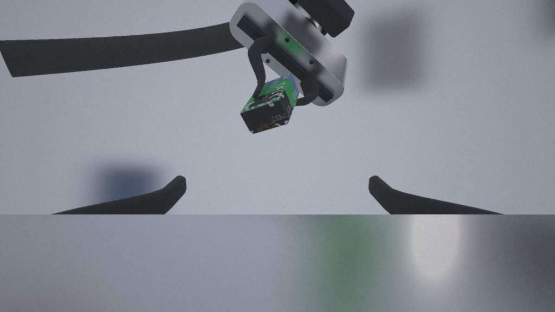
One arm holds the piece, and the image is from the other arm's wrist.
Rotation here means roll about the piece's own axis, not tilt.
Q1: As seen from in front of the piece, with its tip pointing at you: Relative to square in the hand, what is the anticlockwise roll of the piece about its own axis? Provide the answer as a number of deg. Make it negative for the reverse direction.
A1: -25

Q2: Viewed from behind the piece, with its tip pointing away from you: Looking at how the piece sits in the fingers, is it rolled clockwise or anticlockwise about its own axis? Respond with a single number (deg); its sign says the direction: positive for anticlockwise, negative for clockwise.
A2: 25

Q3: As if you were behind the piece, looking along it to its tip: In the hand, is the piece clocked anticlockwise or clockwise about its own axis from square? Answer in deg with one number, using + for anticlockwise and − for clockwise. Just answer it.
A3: 25

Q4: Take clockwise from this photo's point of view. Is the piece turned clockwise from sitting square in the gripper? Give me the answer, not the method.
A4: yes
